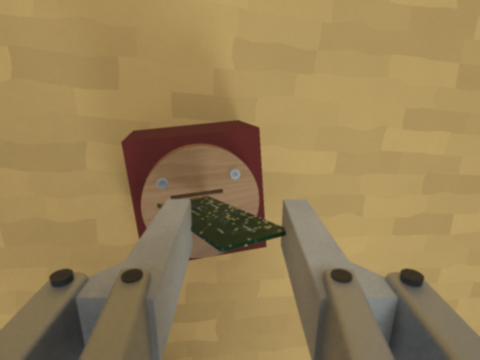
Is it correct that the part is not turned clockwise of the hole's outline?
No
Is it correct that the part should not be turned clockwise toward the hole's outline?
Yes
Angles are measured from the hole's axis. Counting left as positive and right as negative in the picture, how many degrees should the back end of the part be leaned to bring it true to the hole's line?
19°
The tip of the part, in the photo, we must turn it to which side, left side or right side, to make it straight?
right
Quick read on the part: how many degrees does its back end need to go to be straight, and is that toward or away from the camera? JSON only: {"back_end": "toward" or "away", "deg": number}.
{"back_end": "away", "deg": 2}
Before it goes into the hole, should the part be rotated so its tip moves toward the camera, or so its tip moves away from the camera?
It should be rotated so its tip moves toward the camera.
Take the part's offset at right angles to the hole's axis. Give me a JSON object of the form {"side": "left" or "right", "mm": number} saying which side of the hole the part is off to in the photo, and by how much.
{"side": "left", "mm": 7.8}
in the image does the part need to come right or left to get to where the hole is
right
